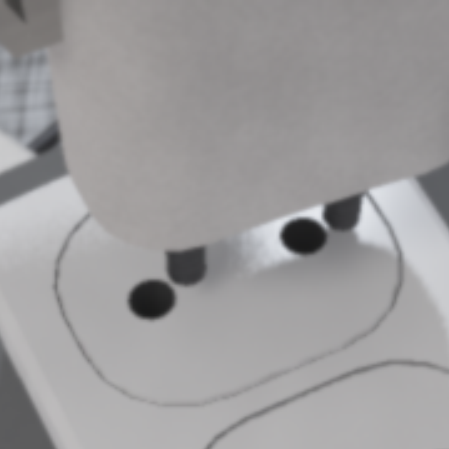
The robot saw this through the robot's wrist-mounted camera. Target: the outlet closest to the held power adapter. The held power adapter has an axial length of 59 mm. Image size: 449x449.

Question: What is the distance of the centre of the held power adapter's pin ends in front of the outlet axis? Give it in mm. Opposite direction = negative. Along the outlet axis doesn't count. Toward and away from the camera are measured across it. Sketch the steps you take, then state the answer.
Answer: Leading end at (264, 245), outlet at (228, 266)
Gap along the axis ≈ 2.6 mm
Pushed straight in, it lands at (264, 256)
Its miss has a component of 8.7 px away from the viewer
Scale that way ≈ 7.24 px/mm
Offset = 8.7 / 7.24 = 1.2 mm
Final answer: -1.2
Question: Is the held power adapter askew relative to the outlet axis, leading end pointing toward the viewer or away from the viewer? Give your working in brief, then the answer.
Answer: Leading end at (264, 245)
30 mm back along its center line: (272, 64)
If it were straight, that would be at (262, 84)
The difference has a component of 20.8 px away from the viewer
At about 7.85 px/mm, that's 20.8 / 7.85 = 2.6 mm
Its top leans asin(2.6 / 30) = 5° that way, so its leading end points toward the viewer
Final answer: toward
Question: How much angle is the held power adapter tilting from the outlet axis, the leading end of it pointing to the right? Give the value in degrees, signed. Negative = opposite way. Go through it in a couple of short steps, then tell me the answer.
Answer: Leading end at (264, 245)
30 mm back along its center line: (272, 64)
If it were straight, that would be at (262, 84)
The difference has a component of 11.0 px to the right
At about 10.93 px/mm, that's 11.0 / 10.93 = 1.0 mm
Its top leans asin(1.0 / 30) = 2° that way, so its leading end points to the left
Final answer: -2
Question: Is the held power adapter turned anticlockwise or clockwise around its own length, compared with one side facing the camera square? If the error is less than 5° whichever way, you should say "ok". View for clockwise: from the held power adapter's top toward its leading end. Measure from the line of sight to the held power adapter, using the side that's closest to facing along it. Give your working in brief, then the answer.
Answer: Across its leading end, its midline runs from (169, 279) to (357, 214)
Square to the camera, that would run from (160, 242) to (368, 250)
So it's rolled about 27° anticlockwise
Final answer: anticlockwise
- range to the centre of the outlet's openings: 15.4 cm
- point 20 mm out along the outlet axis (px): (222, 169)
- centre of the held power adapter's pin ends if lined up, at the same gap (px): (227, 255)
